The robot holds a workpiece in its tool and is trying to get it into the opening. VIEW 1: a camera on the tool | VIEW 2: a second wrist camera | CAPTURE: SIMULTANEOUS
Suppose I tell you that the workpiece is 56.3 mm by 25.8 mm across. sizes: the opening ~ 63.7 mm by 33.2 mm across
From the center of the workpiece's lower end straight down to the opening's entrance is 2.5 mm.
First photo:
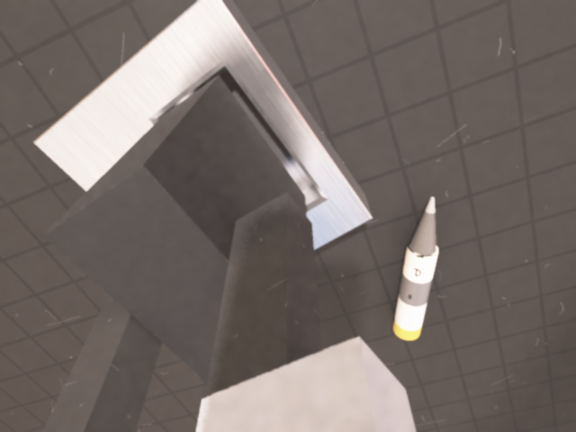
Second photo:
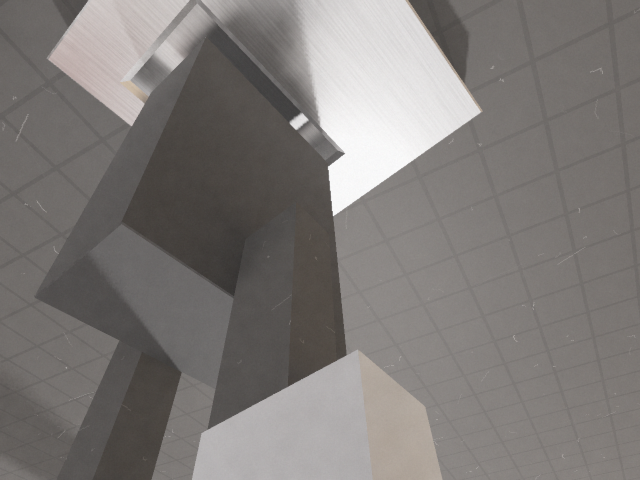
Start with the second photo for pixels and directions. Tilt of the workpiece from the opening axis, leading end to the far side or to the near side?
near side
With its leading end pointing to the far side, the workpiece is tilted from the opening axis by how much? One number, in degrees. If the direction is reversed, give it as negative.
-2.1
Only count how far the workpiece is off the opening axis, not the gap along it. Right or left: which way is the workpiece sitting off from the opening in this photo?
right
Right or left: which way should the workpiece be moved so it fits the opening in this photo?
left
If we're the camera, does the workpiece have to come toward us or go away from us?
toward us
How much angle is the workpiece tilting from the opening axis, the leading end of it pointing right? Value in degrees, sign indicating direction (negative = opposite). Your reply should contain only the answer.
-0.9
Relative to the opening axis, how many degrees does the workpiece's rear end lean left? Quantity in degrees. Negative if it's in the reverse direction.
-0.9
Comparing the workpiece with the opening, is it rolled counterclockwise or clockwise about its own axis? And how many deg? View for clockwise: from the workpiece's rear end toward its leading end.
1.5 degrees clockwise
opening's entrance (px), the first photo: (243, 161)
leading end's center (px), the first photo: (237, 157)
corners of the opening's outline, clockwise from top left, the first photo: (155, 119), (223, 66), (322, 198), (258, 235)
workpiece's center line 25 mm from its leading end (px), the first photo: (229, 184)
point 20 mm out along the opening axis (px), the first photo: (237, 184)
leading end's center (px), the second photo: (245, 129)
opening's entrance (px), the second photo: (239, 120)
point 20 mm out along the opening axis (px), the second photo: (232, 149)
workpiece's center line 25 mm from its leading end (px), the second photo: (237, 171)
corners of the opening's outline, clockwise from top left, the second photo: (196, 4), (338, 153), (271, 205), (128, 82)
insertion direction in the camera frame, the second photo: [-0.02, -0.64, 0.77]
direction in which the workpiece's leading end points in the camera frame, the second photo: [-0.02, -0.67, 0.74]
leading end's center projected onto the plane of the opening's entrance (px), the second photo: (245, 126)
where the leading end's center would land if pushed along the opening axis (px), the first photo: (238, 154)
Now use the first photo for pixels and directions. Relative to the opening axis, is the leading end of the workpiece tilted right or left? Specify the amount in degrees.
0.7 degrees right
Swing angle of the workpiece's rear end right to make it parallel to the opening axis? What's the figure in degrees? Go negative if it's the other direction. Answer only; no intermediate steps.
0.7
